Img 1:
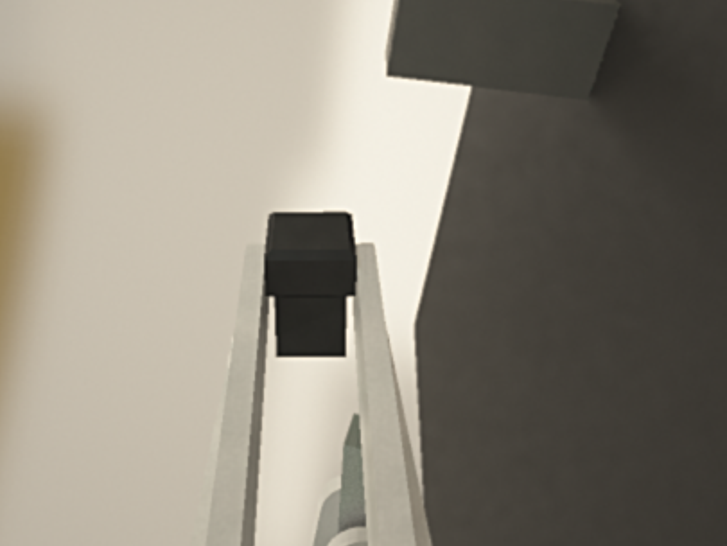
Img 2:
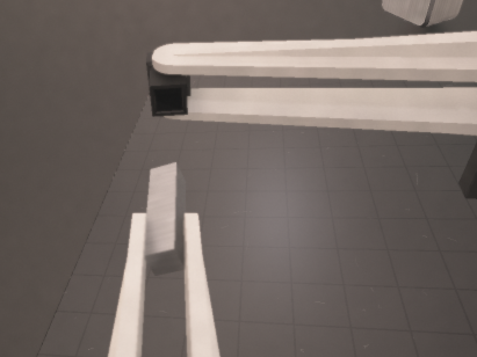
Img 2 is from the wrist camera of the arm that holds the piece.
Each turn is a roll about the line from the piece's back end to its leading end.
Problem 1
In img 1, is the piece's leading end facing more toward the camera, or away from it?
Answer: Toward

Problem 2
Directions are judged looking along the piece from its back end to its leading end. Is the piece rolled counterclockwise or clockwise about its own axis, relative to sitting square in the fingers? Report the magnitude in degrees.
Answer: Counterclockwise, 21 deg

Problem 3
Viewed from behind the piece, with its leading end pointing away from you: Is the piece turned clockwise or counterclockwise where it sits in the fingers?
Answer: Counterclockwise

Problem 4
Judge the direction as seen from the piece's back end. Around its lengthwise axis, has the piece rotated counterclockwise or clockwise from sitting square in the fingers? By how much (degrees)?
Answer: Counterclockwise, 21 deg
